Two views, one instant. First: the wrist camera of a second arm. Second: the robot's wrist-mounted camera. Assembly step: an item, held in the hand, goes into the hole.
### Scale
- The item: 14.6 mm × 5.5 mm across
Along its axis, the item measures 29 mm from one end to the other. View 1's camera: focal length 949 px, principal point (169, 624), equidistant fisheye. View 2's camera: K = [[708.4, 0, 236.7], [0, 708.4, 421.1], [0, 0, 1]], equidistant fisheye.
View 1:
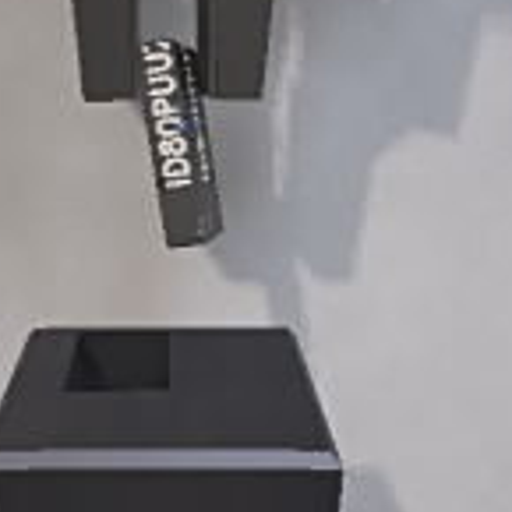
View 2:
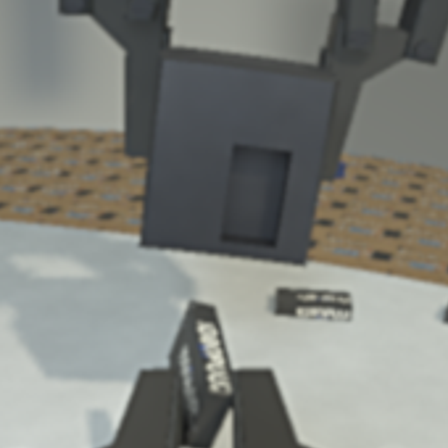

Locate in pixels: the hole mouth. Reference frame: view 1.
(120, 358)

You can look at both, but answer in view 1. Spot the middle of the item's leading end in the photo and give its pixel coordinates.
(196, 241)

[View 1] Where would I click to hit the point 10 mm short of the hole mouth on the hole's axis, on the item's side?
(118, 279)

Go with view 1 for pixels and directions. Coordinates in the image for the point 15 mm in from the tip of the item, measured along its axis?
(180, 140)

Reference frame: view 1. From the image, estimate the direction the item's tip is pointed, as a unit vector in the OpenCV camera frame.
[0.16, 0.87, 0.46]

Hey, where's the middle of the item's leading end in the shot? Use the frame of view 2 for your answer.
(190, 330)

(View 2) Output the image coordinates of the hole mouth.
(255, 197)

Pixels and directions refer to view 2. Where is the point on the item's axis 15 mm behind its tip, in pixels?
(199, 374)

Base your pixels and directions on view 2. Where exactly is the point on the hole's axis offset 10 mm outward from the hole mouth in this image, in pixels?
(257, 209)

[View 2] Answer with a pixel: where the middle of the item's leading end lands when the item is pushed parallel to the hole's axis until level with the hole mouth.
(192, 314)

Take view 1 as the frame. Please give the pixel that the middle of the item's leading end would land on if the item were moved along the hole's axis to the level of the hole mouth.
(196, 295)

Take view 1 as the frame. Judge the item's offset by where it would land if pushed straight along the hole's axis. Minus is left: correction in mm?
-10.0 mm

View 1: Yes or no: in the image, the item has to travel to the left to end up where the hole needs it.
Yes

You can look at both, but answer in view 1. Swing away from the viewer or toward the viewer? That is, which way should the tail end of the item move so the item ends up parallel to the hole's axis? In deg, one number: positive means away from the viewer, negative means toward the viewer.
-8

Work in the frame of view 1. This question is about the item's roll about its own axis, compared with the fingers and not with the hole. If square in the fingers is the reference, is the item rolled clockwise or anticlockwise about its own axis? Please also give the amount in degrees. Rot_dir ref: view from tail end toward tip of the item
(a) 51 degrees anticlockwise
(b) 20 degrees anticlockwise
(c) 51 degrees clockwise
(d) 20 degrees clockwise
d

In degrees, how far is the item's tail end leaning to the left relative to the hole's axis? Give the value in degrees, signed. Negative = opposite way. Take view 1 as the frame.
9

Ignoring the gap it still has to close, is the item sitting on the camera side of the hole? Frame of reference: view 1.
No

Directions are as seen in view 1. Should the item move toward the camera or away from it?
toward

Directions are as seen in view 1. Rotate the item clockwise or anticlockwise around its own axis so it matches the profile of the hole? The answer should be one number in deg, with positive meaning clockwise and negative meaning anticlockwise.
-12

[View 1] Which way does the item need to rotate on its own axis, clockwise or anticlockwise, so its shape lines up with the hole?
Anticlockwise

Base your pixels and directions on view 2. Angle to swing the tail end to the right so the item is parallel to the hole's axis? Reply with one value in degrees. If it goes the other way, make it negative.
-8

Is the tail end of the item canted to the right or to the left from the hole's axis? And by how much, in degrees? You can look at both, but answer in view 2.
Right, 8 degrees

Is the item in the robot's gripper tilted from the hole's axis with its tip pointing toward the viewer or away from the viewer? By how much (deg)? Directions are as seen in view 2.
Toward, 10 degrees

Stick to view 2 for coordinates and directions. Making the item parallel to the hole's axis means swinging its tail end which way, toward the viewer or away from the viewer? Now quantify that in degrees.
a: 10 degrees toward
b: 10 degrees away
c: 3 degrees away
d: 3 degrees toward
a
